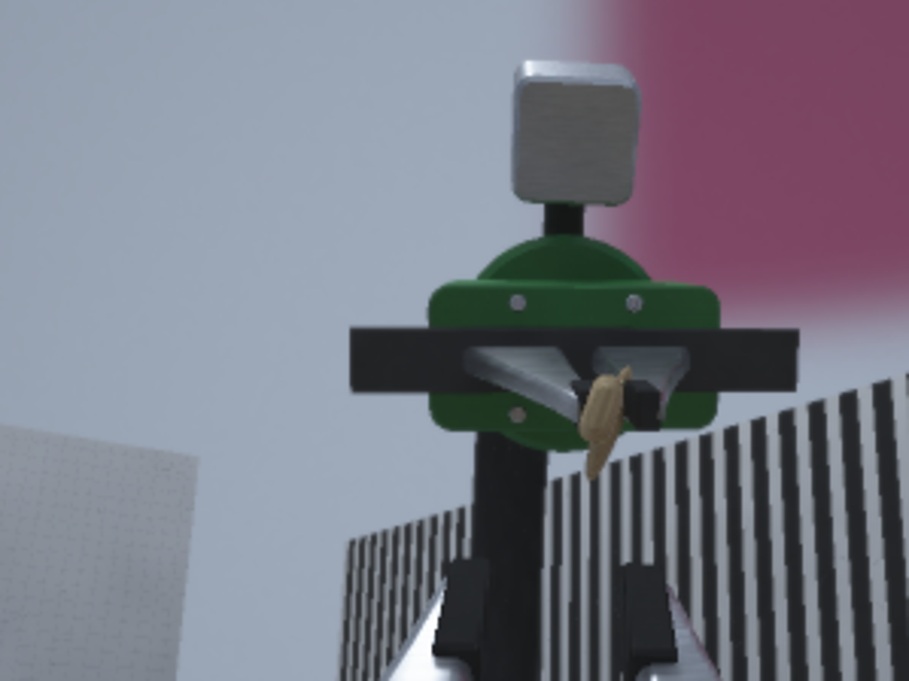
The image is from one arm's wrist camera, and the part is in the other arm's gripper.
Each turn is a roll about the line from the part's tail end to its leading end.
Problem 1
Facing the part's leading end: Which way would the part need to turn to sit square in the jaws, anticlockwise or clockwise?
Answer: anticlockwise
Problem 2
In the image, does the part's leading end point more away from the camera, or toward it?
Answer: toward
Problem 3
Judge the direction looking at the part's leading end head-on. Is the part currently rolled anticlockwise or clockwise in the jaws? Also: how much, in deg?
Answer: 20 deg clockwise
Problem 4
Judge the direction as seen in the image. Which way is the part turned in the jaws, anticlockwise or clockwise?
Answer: clockwise
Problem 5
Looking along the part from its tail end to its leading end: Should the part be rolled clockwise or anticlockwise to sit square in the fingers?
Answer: clockwise
